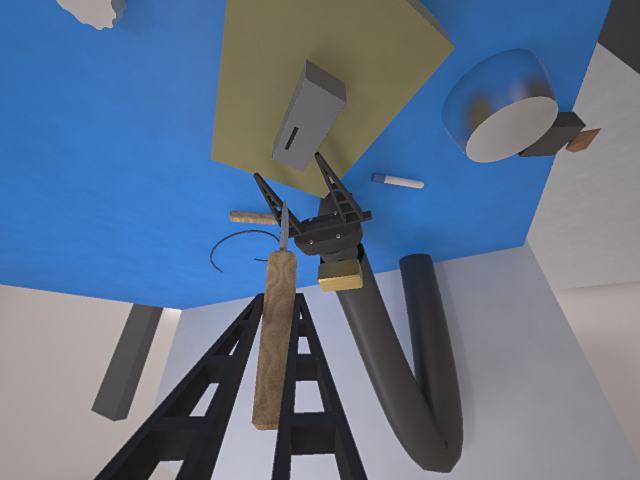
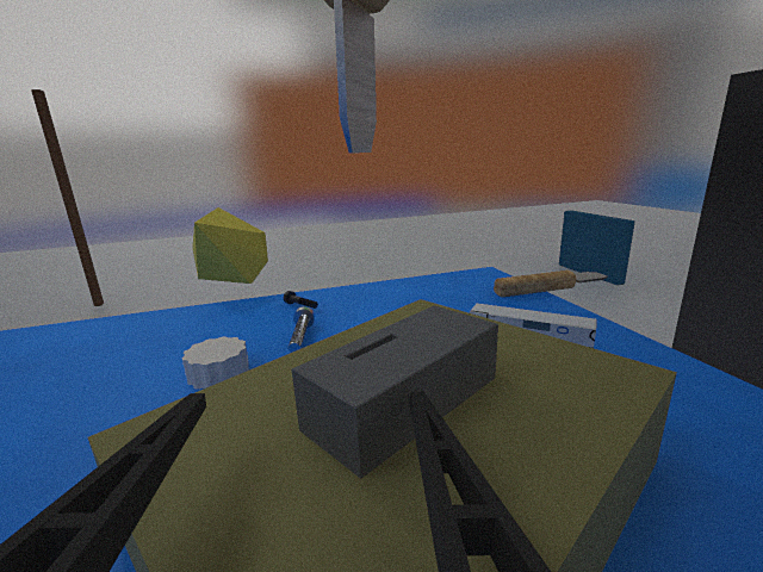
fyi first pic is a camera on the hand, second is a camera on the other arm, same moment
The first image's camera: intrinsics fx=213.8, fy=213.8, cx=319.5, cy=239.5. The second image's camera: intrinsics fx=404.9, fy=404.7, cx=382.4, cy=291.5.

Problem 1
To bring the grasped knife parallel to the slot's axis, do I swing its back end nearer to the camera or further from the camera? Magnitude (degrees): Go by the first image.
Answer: 0 deg

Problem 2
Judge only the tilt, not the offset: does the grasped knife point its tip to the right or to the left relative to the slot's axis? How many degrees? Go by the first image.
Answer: left, 1 deg

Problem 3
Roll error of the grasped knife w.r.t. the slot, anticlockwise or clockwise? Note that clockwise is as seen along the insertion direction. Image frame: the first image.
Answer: anticlockwise

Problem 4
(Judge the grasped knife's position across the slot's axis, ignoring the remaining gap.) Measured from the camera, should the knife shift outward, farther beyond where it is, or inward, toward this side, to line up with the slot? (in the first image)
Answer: Inward

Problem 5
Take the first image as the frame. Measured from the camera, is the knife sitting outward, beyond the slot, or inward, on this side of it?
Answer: Outward

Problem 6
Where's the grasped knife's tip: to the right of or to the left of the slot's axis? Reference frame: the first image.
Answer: right

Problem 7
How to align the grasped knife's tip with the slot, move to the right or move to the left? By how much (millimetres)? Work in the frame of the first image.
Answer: left, 1.0 mm

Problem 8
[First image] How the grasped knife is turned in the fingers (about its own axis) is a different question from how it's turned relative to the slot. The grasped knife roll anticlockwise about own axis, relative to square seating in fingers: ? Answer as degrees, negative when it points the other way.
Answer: 0

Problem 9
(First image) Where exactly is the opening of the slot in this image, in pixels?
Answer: (291, 139)

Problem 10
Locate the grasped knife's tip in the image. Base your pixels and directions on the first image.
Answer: (286, 206)

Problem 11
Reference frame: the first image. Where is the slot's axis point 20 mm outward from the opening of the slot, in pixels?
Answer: (289, 158)

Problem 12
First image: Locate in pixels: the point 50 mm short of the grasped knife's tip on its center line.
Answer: (281, 286)

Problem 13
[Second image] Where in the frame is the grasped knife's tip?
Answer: (360, 152)

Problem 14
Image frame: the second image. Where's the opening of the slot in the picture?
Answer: (373, 345)

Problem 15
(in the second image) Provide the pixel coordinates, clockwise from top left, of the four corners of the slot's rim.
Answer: (345, 355), (392, 333), (398, 336), (351, 359)

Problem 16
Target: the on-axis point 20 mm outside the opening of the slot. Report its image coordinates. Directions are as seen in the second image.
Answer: (370, 286)

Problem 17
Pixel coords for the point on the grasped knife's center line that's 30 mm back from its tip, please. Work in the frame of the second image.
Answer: (356, 20)

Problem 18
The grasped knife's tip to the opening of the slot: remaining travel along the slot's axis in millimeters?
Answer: 58.3 mm

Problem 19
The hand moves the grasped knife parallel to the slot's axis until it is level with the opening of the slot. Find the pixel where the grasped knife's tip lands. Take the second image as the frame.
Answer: (371, 350)

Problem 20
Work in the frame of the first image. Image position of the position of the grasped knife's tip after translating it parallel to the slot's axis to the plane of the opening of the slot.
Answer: (292, 142)

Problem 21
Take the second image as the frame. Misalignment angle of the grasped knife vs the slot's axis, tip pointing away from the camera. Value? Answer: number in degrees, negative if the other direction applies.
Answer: +1

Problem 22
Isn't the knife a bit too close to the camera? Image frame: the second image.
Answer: Yes

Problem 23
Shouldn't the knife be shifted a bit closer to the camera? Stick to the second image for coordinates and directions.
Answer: No
